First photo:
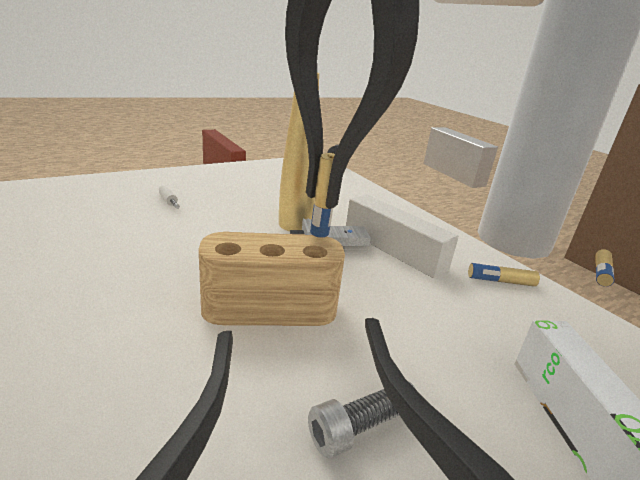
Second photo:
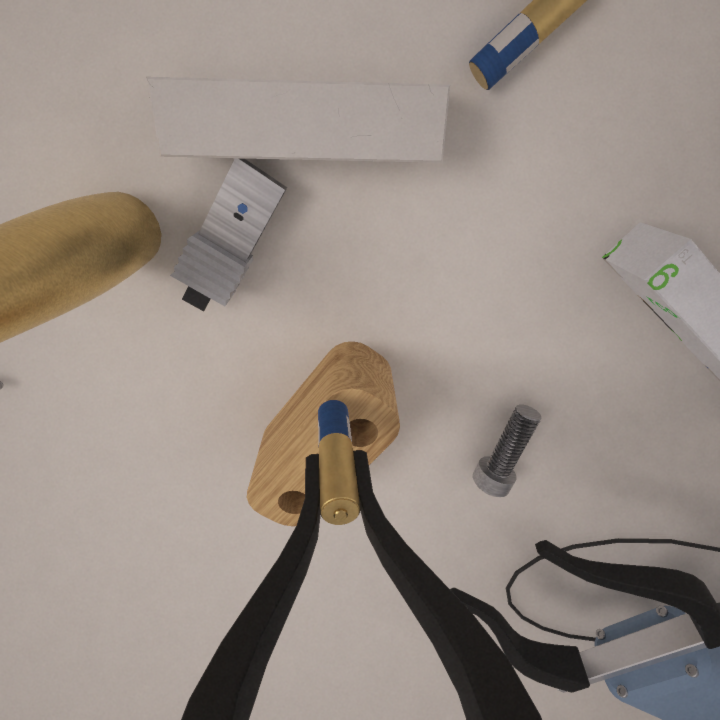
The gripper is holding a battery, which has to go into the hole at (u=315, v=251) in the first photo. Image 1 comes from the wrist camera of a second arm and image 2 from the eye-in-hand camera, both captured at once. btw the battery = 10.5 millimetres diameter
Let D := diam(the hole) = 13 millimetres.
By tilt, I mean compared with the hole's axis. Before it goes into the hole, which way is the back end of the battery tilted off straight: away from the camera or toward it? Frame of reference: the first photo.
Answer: The back end is tilted 4.5° toward the camera.
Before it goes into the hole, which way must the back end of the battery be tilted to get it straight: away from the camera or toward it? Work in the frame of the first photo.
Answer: The back end must be tilted 4.5° away from the camera.
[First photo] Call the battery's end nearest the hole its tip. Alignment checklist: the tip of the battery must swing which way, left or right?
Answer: right
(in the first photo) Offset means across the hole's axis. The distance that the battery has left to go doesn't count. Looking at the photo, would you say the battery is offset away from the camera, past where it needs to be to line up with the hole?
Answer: Yes
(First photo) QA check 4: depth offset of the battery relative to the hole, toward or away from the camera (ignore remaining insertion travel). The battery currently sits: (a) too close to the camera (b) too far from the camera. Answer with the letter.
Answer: b
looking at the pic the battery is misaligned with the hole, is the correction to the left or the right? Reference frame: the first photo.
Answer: to the left
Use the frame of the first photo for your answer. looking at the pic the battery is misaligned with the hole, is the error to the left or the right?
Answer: to the right
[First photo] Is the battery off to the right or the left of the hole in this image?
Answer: The right
